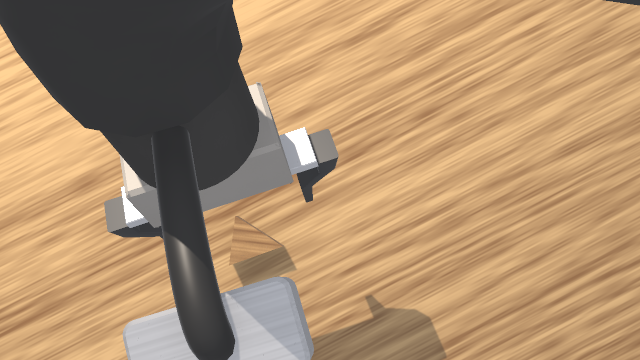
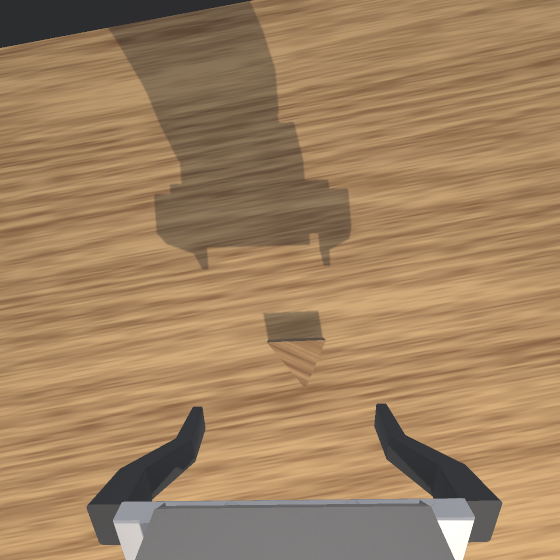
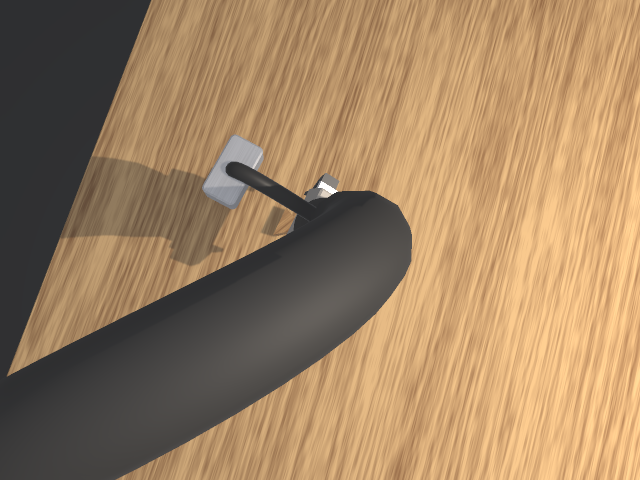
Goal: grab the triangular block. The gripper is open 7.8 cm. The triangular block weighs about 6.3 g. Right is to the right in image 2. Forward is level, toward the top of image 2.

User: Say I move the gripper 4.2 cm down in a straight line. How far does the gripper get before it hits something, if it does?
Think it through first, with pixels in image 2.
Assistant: Path of the gripper's tip: [289, 416] to [288, 391]
Height above the table: 7.6 cm to 3.5 cm
Nothing is in the way.
Answer: All the way
